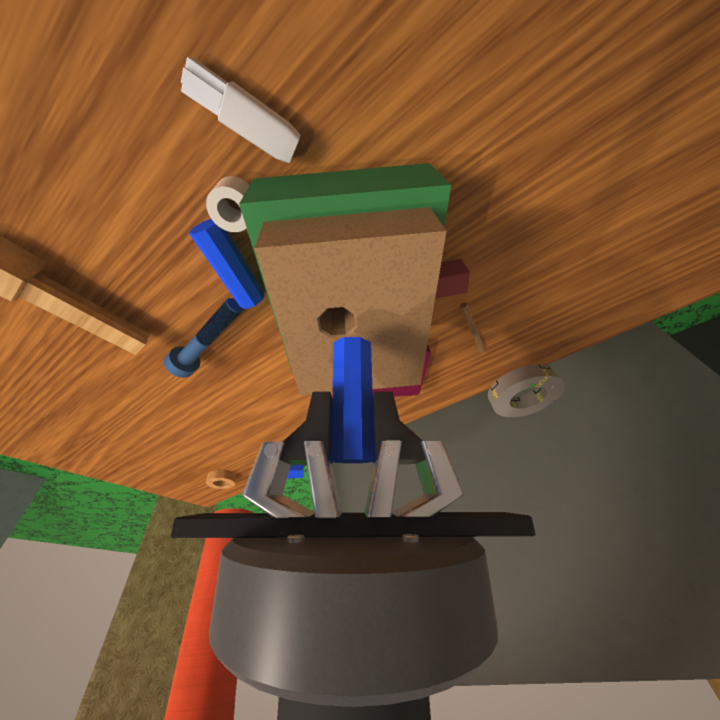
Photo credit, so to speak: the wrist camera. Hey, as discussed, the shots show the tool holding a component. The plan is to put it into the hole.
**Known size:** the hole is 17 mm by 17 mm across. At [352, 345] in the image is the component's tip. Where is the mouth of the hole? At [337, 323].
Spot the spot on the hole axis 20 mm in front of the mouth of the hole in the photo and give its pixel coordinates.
[339, 351]
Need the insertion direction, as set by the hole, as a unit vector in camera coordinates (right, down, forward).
[-0.07, -0.72, 0.70]
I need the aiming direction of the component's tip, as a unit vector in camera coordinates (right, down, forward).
[0.00, -0.91, 0.41]
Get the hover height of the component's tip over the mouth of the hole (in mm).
14.1
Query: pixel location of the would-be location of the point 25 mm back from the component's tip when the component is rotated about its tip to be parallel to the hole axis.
[356, 388]
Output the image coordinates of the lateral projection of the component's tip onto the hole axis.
[338, 342]
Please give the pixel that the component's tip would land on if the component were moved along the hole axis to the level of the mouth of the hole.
[350, 326]
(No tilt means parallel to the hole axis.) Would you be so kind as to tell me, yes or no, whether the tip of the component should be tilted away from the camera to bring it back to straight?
Yes
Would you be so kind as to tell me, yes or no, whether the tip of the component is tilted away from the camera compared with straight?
No
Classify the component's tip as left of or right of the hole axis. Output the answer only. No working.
Right
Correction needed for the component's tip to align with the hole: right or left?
Left
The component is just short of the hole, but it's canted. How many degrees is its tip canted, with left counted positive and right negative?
-4°
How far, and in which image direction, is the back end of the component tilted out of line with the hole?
4° to the left
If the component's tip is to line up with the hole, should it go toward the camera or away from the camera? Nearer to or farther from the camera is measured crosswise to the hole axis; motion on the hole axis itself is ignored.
Toward
